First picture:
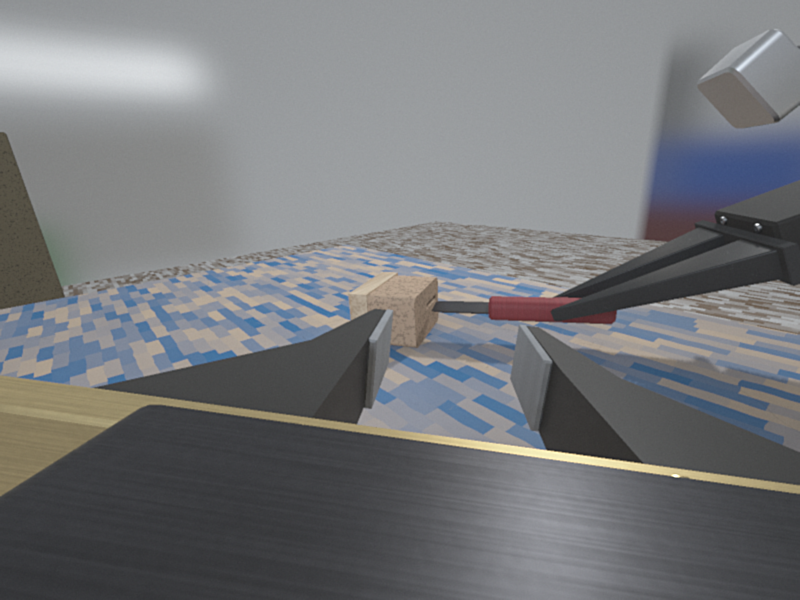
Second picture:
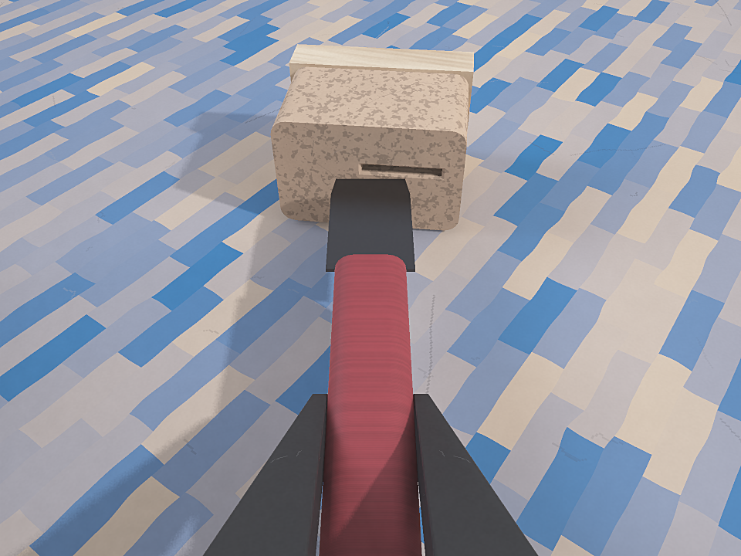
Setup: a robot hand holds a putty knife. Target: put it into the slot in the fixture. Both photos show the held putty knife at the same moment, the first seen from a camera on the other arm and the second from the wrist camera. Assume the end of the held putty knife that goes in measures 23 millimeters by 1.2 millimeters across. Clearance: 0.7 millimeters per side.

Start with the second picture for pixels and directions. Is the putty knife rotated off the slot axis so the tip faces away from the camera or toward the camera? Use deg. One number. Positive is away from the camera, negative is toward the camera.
1

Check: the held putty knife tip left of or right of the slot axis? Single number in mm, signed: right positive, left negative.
-8.7

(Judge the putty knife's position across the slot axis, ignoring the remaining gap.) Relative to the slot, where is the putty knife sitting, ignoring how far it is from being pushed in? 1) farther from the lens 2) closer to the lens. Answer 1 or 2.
1

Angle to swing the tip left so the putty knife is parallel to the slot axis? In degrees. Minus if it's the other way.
-7
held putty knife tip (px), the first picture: (433, 306)
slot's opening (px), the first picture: (431, 301)
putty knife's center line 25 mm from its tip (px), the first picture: (468, 307)
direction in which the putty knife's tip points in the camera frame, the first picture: [-0.97, -0.03, 0.23]
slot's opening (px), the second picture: (401, 171)
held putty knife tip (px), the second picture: (370, 179)
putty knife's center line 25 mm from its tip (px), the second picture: (370, 234)
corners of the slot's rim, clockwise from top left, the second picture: (361, 165), (442, 170), (441, 177), (361, 172)
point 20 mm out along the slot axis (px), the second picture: (394, 213)
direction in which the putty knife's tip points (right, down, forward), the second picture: [0.00, -0.70, 0.71]
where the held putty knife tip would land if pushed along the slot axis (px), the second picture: (372, 170)
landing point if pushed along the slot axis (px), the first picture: (428, 305)
